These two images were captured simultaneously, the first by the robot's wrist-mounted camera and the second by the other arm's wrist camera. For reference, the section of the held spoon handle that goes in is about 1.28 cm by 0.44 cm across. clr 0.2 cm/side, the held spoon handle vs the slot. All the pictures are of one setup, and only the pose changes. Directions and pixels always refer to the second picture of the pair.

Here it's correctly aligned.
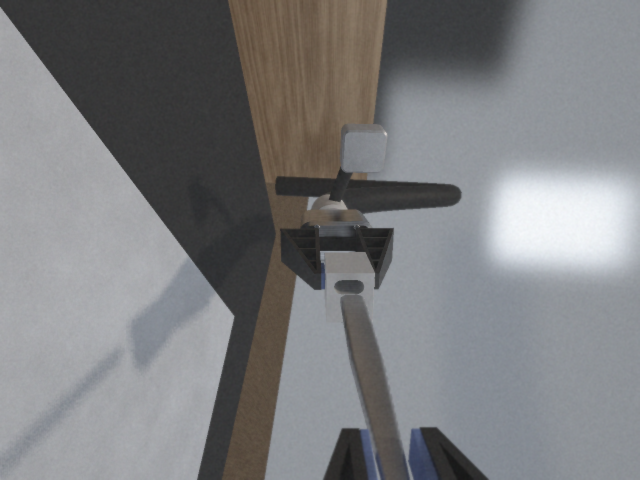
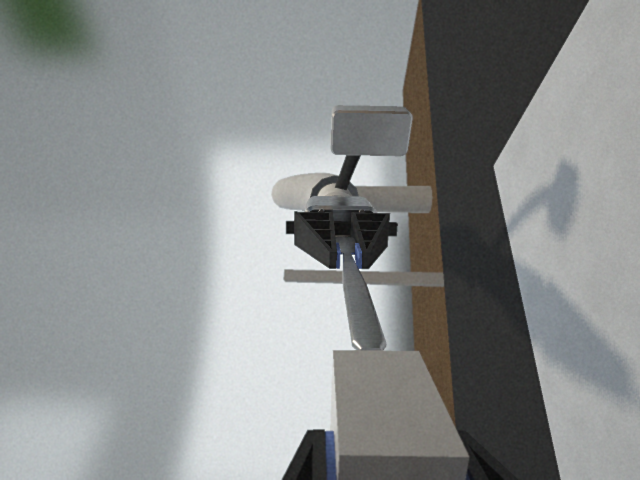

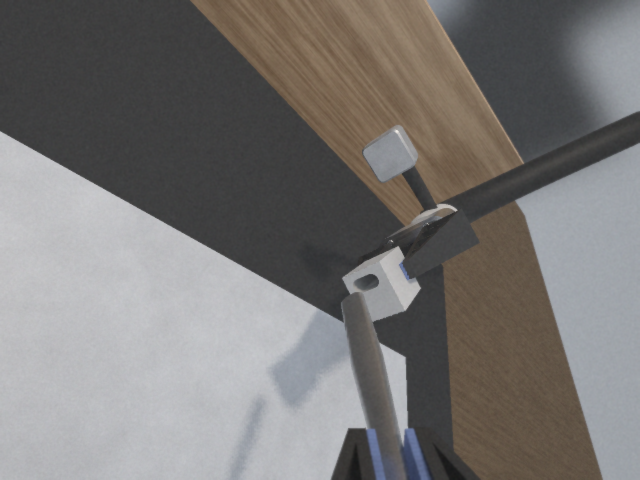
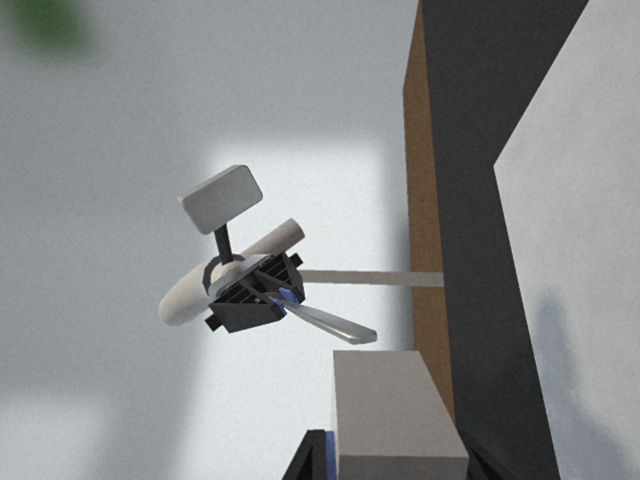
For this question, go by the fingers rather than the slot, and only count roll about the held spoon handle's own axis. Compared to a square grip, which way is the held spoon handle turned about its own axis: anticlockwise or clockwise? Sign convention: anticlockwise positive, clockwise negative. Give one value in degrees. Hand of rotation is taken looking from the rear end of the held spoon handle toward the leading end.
31

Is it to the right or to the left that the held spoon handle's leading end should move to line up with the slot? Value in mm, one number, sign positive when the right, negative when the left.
0

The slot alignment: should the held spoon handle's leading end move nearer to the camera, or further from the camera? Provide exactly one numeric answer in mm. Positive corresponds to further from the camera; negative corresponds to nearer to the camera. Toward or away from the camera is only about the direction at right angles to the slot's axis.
0

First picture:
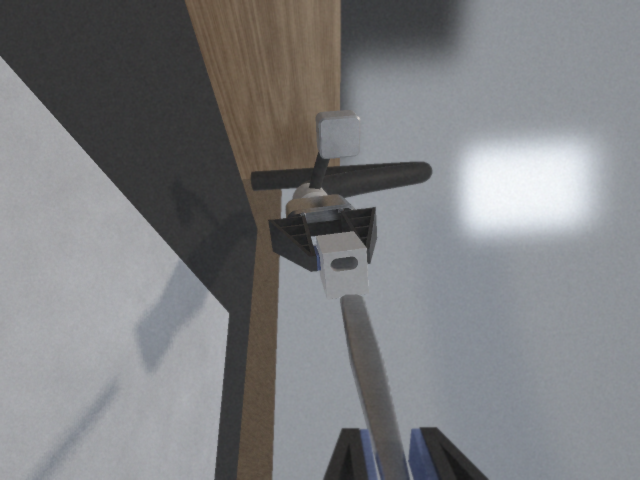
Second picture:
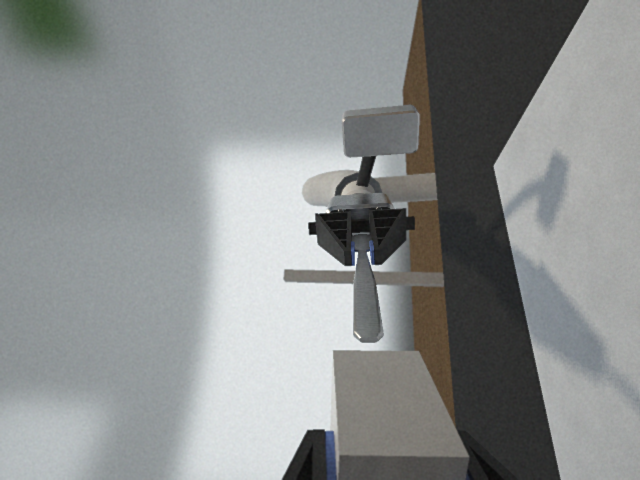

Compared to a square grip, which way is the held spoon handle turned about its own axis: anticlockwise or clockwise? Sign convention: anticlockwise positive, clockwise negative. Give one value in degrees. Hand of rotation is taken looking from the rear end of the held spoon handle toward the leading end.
0

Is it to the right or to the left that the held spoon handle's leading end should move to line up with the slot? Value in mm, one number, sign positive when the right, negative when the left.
0

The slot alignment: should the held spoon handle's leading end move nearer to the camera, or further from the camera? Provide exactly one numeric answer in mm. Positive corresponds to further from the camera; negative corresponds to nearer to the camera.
-7

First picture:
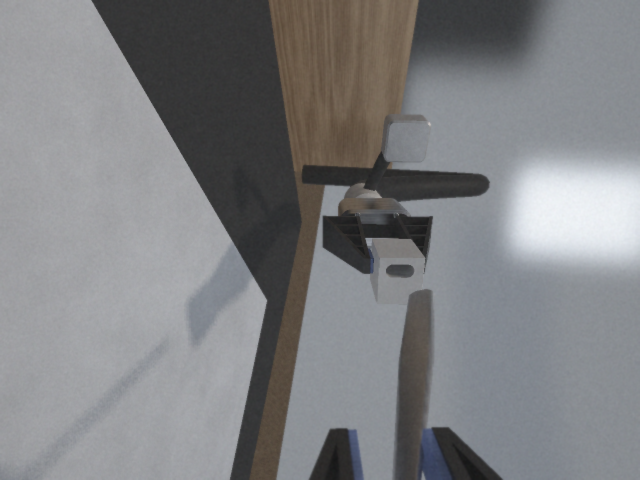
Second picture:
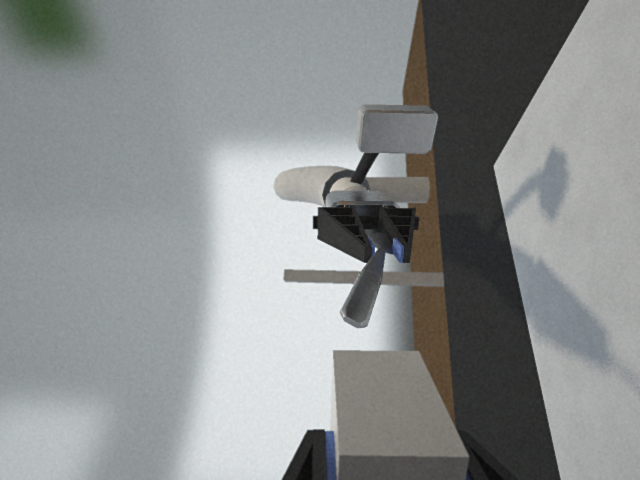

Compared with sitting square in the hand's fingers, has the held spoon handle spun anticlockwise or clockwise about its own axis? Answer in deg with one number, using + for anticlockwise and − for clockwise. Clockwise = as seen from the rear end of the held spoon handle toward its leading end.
23

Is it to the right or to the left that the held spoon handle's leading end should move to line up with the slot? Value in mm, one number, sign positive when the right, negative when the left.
5

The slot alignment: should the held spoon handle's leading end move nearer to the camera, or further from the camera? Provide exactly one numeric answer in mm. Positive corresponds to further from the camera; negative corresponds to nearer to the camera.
2

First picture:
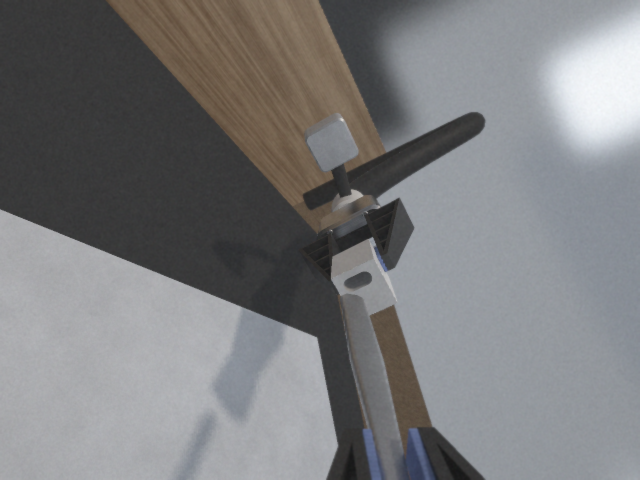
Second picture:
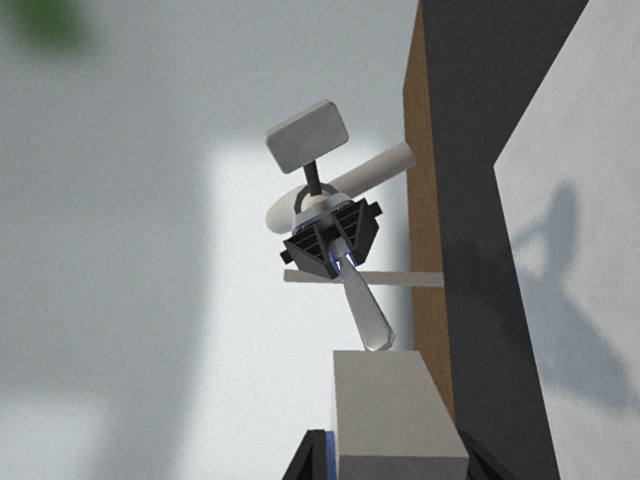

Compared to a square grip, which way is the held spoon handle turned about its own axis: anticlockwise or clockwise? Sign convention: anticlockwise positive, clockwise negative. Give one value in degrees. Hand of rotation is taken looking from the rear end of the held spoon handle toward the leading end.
-10

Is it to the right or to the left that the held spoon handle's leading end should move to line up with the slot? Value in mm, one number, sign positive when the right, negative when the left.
-4

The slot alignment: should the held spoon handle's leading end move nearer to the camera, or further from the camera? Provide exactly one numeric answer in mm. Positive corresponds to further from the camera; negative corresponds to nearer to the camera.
-2
